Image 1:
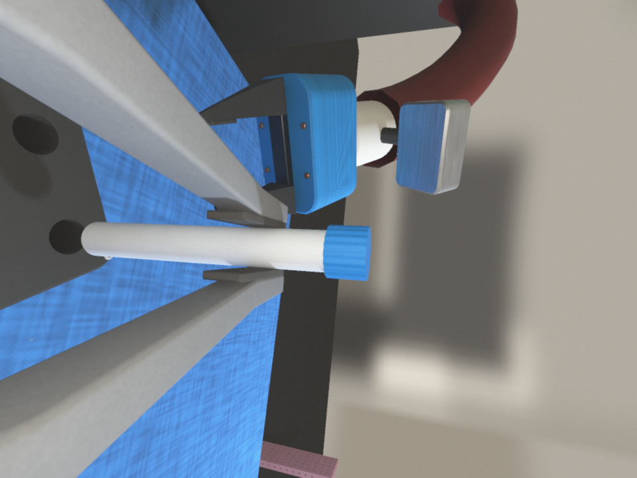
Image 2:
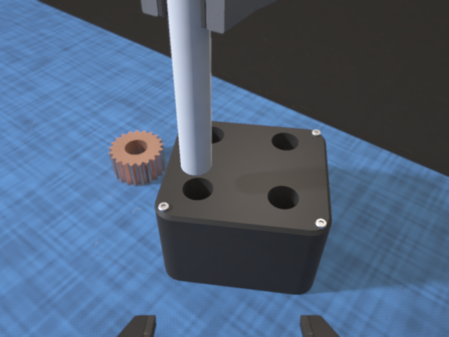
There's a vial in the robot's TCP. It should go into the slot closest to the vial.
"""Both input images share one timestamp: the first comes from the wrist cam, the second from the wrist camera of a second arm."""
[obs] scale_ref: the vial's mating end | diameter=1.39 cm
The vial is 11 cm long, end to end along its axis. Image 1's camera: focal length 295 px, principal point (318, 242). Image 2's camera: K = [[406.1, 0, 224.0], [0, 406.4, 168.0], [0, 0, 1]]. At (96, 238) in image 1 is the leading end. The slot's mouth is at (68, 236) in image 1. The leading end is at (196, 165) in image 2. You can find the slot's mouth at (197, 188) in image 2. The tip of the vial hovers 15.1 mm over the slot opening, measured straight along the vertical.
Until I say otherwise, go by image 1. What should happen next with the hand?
It's lined up and straight, so guide it straight in.
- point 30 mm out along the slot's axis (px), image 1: (126, 240)
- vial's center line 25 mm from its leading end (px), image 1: (147, 241)
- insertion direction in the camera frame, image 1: [-0.97, -0.05, 0.25]
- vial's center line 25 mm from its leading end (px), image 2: (194, 122)
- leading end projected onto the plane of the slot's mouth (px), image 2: (197, 188)
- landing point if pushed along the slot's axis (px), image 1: (68, 236)
